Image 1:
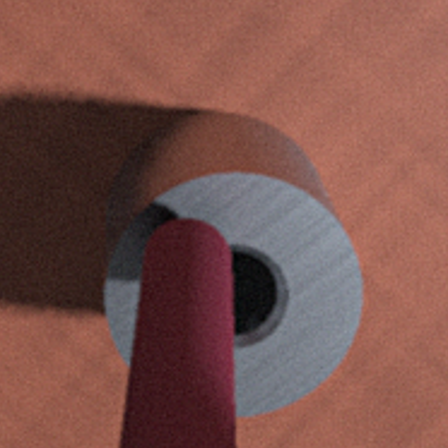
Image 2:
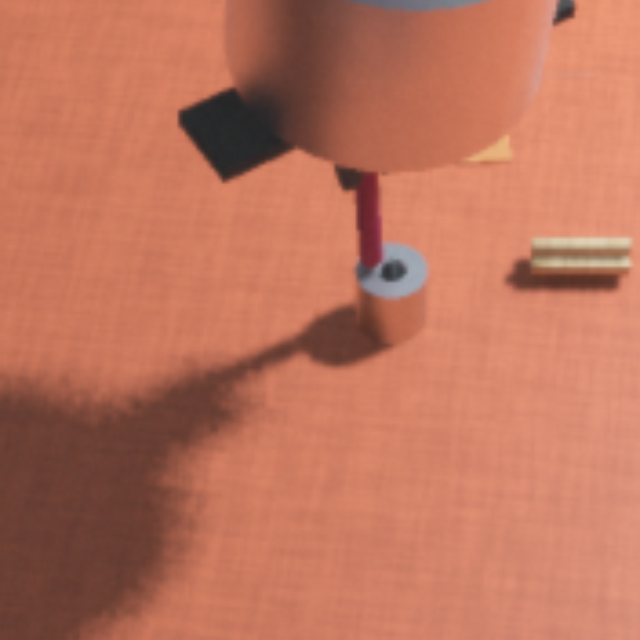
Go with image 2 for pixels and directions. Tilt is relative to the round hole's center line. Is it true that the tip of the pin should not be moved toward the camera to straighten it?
No
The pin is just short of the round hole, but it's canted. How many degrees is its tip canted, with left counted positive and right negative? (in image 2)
-2°
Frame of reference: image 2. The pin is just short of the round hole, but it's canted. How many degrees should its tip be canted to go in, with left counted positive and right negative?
+2°
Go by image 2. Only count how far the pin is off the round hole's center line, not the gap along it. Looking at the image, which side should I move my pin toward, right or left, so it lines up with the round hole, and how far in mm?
Right, 5.7 mm
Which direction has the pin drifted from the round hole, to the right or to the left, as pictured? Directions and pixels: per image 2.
It has drifted to the left.
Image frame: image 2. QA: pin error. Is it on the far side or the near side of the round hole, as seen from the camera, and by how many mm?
Far side, 1.3 mm
